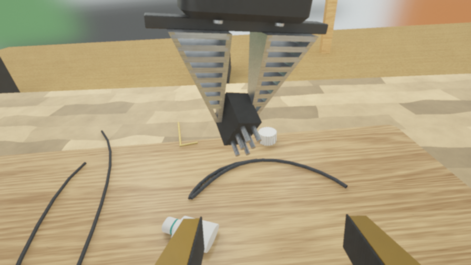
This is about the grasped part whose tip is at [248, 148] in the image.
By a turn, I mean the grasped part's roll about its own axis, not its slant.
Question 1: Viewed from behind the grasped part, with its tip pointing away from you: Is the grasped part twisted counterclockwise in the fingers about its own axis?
yes
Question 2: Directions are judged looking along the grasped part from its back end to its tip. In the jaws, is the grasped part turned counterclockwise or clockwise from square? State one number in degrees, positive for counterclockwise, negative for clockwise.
13
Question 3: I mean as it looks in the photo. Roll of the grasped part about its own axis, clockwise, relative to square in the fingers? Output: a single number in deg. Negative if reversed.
13
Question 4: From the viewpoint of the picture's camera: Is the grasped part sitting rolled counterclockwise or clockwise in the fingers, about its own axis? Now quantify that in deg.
clockwise, 13°
